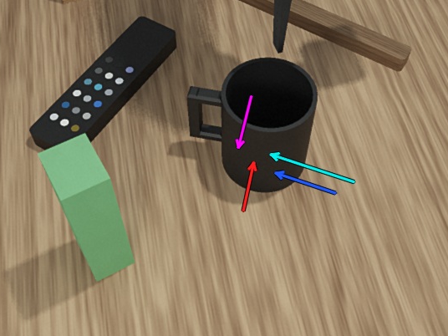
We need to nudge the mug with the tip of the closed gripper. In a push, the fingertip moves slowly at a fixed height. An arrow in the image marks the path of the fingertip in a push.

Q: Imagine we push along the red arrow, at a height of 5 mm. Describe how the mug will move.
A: It slides along with almost no turn.
